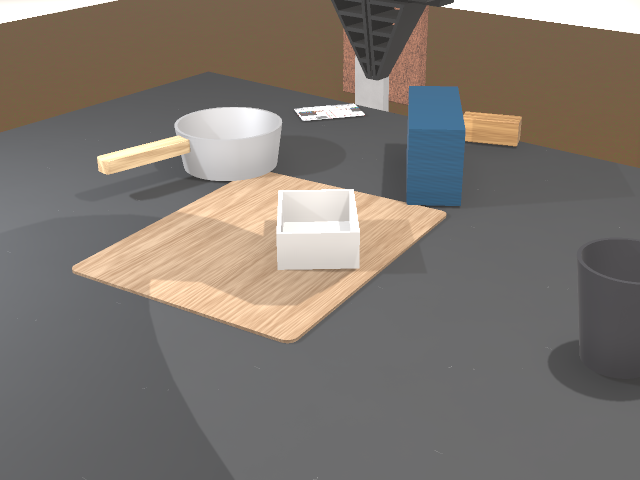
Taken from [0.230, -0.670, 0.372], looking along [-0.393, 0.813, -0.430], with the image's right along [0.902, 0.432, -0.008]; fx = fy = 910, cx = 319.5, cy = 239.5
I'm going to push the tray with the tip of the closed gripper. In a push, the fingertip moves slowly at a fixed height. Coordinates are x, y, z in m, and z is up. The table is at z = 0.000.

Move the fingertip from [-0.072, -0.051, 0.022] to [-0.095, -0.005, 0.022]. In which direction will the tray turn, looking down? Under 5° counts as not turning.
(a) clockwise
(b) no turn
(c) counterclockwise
b
